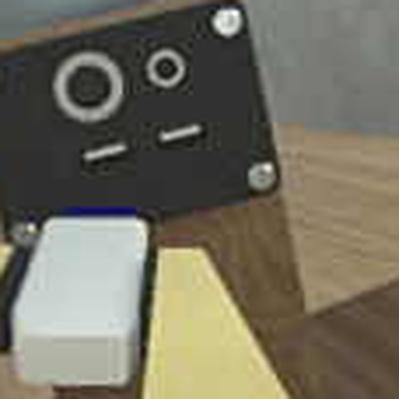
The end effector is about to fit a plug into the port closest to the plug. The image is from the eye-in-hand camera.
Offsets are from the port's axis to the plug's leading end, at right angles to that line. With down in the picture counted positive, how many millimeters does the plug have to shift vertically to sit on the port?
-2.9 mm

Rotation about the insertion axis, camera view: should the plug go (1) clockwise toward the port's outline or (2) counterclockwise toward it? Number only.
2

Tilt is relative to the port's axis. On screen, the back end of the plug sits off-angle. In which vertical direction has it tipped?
Down

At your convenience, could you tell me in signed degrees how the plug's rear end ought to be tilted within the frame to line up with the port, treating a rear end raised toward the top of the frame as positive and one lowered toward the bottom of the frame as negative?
+7°

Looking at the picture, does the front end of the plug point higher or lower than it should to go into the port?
higher

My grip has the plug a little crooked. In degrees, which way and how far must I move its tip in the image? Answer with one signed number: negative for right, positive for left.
6°

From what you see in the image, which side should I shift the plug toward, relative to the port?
The right
